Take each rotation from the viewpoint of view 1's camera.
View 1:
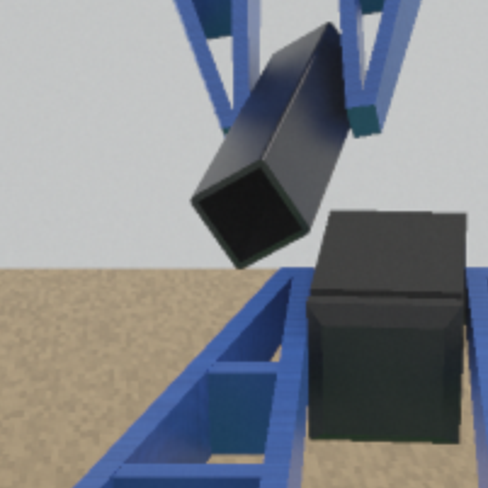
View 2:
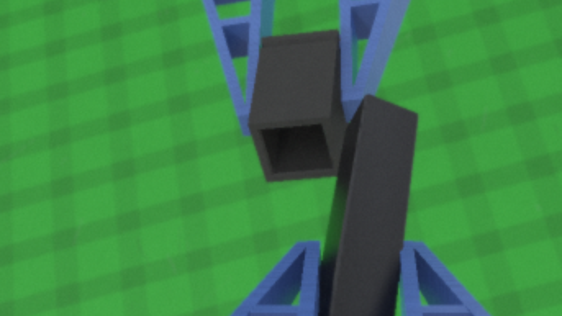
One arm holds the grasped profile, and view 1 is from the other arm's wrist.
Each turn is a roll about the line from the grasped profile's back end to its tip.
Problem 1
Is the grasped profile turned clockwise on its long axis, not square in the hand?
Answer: no

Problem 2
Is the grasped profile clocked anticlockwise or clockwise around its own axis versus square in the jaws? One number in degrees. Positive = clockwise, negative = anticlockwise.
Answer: -22.7
